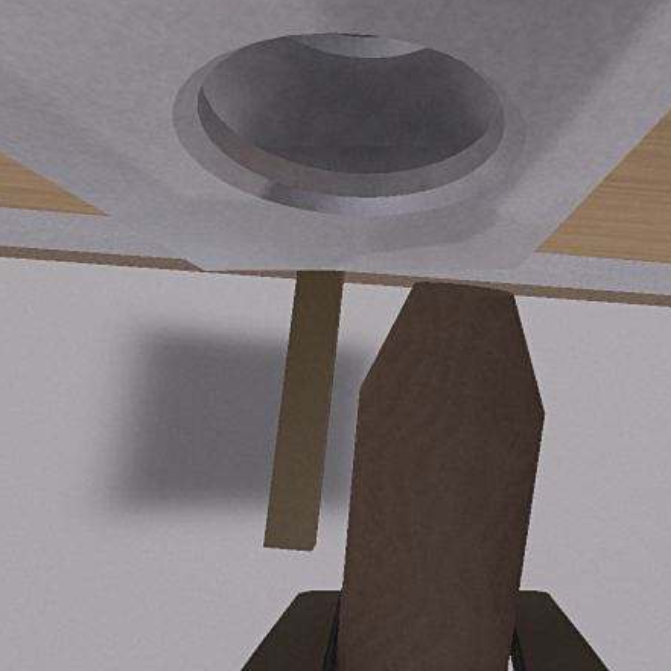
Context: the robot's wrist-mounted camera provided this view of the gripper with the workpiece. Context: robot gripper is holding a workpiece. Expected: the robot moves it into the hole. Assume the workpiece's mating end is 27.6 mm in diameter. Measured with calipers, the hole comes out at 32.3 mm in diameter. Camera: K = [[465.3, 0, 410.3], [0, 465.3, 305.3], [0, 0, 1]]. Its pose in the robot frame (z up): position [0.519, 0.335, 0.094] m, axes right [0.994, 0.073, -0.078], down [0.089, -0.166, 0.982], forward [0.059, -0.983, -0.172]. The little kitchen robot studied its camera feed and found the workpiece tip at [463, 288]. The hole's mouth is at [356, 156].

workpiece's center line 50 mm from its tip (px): [427, 596]
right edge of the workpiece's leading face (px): [512, 293]
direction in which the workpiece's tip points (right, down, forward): [0.10, -0.99, -0.14]
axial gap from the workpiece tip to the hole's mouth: 11 mm
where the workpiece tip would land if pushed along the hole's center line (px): [461, 216]
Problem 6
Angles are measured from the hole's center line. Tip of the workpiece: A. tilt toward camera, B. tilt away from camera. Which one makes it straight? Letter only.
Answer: B
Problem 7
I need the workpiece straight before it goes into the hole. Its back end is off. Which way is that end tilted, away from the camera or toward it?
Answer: Away from the camera.
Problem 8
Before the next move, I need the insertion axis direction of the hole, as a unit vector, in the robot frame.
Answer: [-0.09, -0.01, -1.00]
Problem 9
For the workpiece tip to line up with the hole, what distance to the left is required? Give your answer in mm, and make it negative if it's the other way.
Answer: 13
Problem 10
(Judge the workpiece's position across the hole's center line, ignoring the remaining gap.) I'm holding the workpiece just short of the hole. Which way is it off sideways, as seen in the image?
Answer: Right.
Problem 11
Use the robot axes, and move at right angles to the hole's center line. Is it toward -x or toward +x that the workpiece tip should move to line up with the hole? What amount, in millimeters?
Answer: -x, 15 mm
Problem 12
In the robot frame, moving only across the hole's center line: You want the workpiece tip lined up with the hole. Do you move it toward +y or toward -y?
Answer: +y
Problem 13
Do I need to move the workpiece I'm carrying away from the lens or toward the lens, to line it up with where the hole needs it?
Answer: I need to move it toward the lens.
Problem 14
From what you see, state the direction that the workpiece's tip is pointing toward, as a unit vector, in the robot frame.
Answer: [0.00, 0.31, -0.95]
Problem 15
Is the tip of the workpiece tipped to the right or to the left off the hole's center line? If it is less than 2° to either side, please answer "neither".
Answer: right
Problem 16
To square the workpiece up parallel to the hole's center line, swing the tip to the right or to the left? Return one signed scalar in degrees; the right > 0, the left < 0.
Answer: -6.5
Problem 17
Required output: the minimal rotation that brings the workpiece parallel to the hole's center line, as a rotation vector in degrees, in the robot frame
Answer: [-18, 5, 2]
